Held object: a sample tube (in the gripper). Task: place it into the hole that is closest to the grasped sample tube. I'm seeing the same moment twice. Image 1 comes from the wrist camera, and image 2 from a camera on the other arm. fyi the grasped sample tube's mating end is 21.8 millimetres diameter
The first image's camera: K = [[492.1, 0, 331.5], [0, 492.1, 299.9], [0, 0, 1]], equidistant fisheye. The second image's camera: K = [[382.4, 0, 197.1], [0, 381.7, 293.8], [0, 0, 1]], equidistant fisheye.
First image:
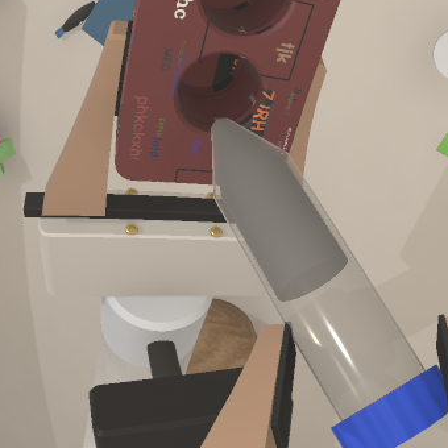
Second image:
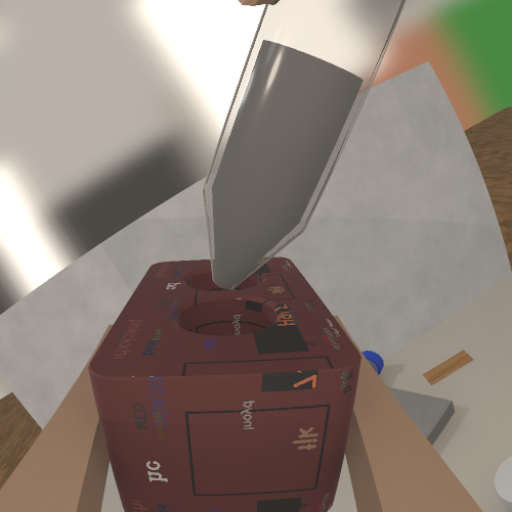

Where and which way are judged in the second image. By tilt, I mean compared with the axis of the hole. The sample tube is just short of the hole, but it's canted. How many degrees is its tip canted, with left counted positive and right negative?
+21°
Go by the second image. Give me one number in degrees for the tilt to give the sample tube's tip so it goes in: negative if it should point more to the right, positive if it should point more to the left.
-21°
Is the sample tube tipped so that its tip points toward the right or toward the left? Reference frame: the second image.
Its tip points toward the left.
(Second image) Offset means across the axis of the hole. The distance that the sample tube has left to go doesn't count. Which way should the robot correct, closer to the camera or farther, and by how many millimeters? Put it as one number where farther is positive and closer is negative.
+5 mm
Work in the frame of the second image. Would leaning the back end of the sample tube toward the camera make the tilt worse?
Yes
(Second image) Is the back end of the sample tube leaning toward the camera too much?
Yes
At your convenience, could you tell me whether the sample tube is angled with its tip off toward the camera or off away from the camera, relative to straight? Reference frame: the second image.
Away
